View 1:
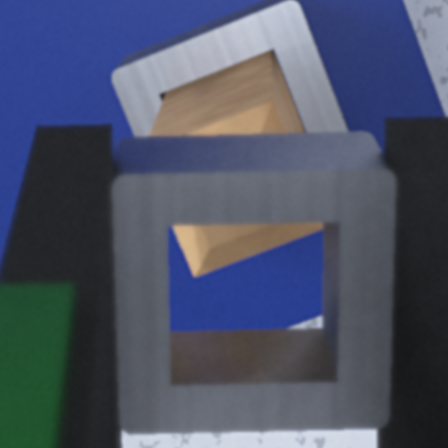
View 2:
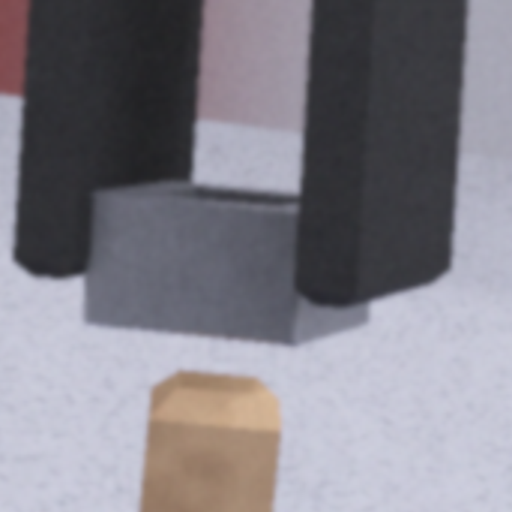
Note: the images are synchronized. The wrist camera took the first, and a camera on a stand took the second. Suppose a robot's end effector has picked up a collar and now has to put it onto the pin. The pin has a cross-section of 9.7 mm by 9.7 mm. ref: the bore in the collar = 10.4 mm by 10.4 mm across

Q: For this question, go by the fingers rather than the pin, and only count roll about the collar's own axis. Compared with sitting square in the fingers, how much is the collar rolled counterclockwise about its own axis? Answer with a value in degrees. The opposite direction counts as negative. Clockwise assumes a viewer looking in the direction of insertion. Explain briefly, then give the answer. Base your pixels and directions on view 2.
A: Across its leading end, its midline runs from (122, 313) to (336, 336)
Square in the fingers, that would run from (122, 313) to (336, 336)
So it's rolled about 0°
So: 0
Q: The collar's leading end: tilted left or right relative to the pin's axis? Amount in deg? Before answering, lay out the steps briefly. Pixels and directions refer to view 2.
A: Leading end at (228, 324)
10 mm back along its center line: (236, 189)
If it were straight, that would be at (241, 191)
The difference has a component of 5.1 px left
At about 13.53 px/mm, that's 5.1 / 13.53 = 0.4 mm
Its rear end leans asin(0.4 / 10) = 2° that way, so its leading end points right
So: Right, 2°
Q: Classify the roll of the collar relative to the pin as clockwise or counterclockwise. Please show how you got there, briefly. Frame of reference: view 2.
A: Across its leading end, its midline runs from (122, 313) to (336, 336)
Matched to the pin, that would run from (114, 318) to (342, 331)
So it's rolled about 21° clockwise
So: Clockwise
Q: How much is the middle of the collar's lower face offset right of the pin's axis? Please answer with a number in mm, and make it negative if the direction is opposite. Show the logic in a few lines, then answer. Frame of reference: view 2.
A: Leading end at (228, 324), pin at (217, 382)
Gap along the axis ≈ 3.5 mm
Pushed straight on, it lands at (223, 371)
Its miss has a component of 4.7 px right
Scale that way ≈ 13.59 px/mm
Offset = 4.7 / 13.59 = 0.3 mm
So: +0.3
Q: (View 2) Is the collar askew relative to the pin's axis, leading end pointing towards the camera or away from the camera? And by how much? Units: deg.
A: Towards, 5°
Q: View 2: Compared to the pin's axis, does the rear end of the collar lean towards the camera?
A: No
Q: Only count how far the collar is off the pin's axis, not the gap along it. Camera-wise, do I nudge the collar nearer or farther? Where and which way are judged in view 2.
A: nearer
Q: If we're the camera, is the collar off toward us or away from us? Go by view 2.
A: away from us
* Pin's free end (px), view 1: (232, 196)
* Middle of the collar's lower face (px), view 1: (245, 256)
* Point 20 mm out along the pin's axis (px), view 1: (226, 268)
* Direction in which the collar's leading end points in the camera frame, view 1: [0.00, -0.33, 0.94]
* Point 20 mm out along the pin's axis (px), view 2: (245, 110)
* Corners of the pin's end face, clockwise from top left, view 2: (179, 369), (256, 376), (256, 394), (178, 387)
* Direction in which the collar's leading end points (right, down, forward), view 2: [-0.06, 1.00, -0.01]
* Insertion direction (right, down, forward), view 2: [-0.10, 0.99, 0.09]
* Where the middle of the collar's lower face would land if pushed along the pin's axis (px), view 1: (245, 244)
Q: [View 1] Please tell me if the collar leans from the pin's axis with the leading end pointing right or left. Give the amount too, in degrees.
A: Left, 4°
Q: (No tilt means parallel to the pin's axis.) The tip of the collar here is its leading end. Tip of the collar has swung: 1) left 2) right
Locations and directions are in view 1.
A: 1
